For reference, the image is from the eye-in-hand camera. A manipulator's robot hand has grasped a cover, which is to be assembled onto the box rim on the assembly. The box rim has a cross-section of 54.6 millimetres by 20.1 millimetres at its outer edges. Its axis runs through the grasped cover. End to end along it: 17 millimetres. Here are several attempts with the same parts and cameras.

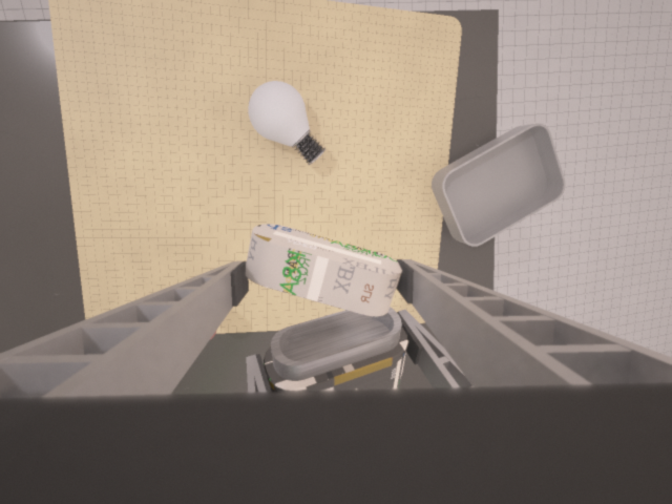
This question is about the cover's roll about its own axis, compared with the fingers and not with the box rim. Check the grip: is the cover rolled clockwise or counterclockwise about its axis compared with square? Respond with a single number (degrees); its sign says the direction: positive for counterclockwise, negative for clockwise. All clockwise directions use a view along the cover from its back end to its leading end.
-9

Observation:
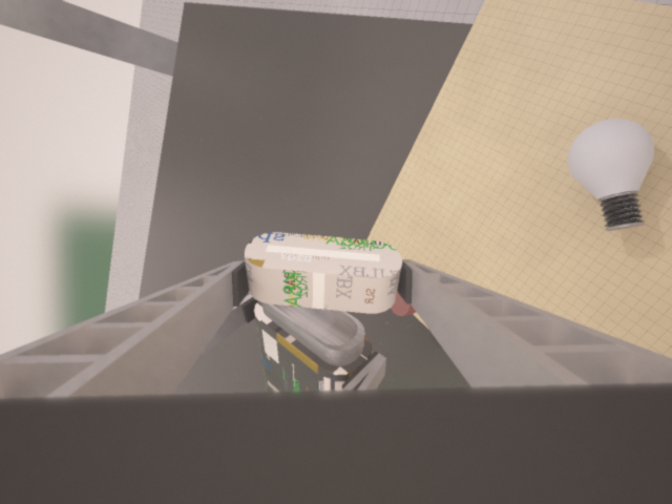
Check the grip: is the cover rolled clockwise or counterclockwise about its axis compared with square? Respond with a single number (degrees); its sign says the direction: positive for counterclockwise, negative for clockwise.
-7

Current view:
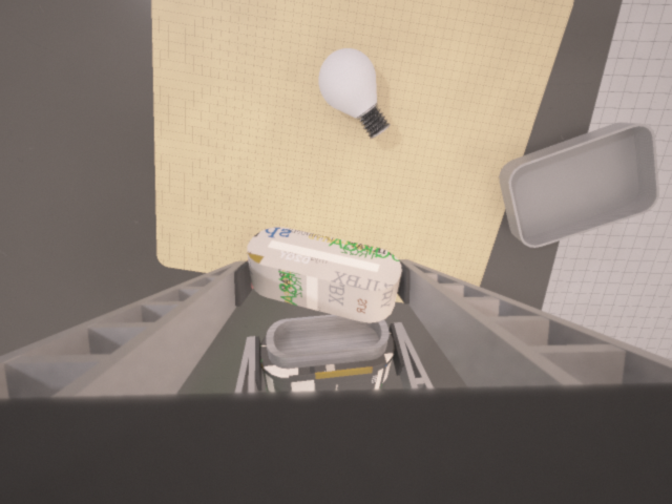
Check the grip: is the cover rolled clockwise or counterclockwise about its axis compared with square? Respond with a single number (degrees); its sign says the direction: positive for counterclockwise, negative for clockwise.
-18

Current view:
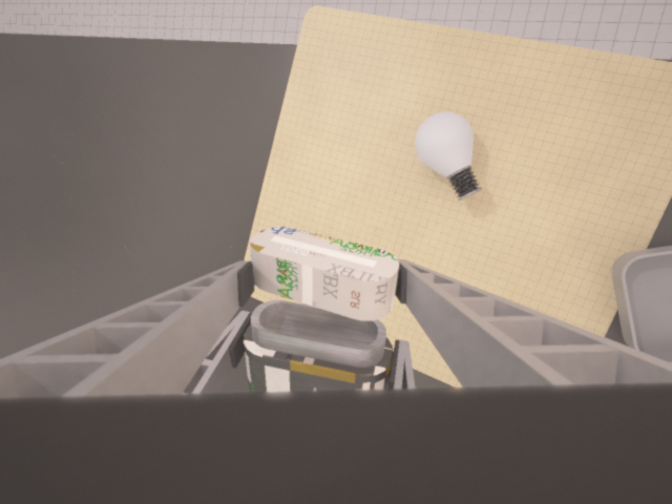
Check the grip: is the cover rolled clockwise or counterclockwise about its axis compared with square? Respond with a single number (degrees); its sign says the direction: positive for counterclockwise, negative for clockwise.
-26

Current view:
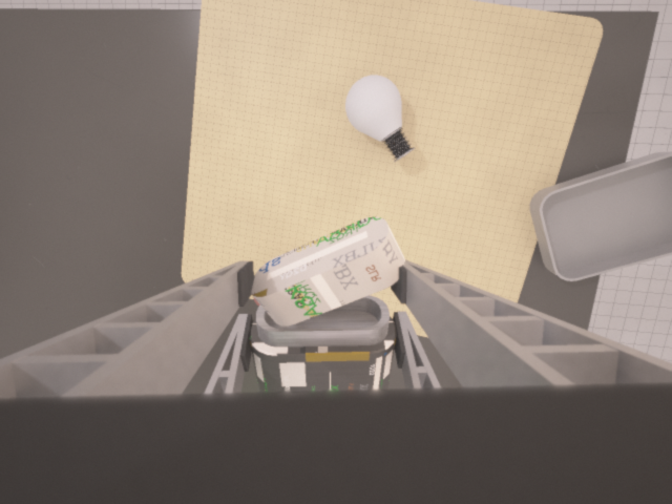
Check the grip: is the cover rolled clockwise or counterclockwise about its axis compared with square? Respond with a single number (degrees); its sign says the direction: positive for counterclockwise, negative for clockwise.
0

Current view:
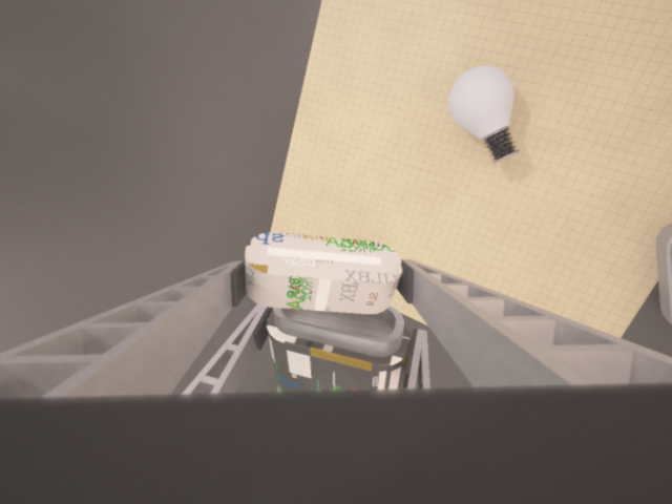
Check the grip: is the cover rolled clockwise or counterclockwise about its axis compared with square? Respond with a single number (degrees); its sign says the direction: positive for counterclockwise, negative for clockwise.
0

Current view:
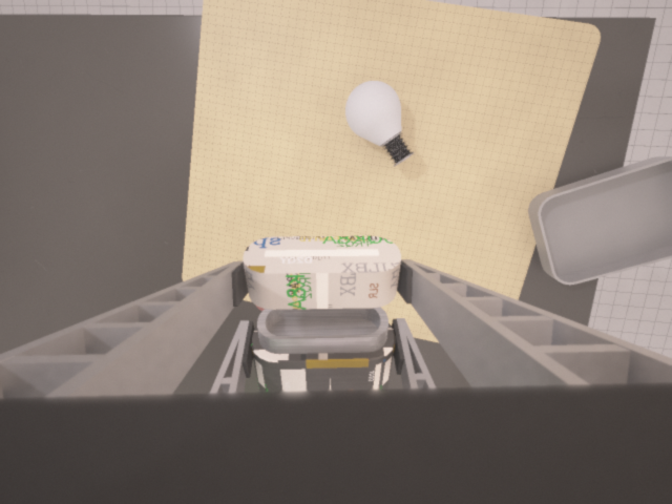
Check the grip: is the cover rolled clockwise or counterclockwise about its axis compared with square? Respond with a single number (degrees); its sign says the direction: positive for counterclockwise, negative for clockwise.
0

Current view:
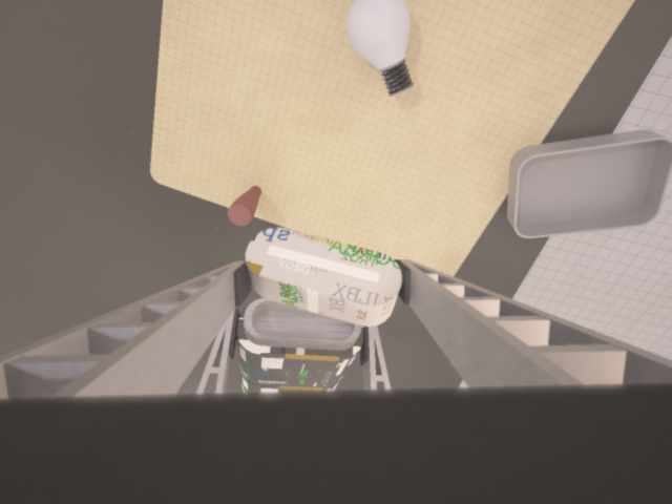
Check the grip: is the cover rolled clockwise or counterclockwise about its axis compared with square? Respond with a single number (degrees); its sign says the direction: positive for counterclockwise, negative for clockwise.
-18
